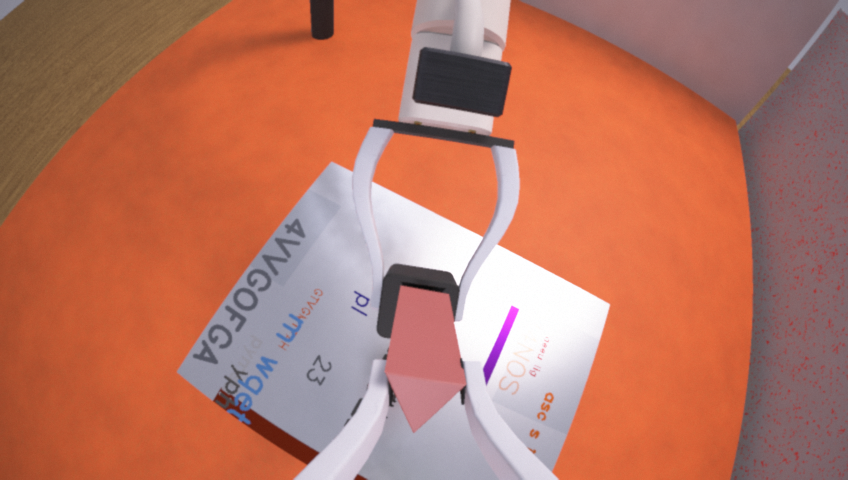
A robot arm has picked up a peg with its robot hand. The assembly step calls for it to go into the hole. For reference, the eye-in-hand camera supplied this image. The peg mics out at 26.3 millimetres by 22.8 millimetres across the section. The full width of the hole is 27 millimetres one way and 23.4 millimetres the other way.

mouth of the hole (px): (421, 297)
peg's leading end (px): (422, 302)
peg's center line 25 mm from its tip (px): (422, 319)
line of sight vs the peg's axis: 19 deg
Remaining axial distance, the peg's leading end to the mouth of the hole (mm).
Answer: Can't tell exactly when looking along the axis: about 20 to 46 mm. A side view would settle it.
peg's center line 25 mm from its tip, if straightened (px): (422, 314)
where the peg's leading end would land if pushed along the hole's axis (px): (422, 293)
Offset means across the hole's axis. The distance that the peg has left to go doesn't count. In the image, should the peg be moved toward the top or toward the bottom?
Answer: Bottom
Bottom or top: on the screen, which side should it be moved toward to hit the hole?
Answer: bottom
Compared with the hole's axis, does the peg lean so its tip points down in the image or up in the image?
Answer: up
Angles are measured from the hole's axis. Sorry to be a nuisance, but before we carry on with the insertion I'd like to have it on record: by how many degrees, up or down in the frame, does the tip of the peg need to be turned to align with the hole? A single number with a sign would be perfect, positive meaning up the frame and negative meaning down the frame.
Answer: -6°
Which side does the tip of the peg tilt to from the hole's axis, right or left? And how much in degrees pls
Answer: 0 deg
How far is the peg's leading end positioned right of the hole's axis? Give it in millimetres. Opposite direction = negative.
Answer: +0.6
